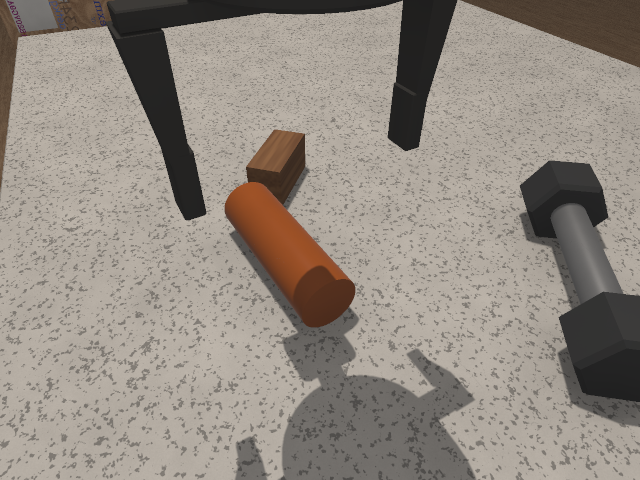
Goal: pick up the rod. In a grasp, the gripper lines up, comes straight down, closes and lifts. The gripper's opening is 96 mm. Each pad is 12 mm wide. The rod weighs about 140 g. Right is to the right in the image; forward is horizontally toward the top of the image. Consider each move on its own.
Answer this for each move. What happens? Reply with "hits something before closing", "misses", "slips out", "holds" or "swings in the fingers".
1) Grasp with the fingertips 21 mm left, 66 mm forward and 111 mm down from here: holds
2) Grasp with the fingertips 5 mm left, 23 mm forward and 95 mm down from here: slips out
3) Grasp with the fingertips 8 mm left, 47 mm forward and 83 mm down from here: misses
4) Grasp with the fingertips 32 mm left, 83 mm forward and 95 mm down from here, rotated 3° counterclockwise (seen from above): slips out
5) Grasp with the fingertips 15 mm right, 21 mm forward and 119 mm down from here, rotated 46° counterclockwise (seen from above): slips out
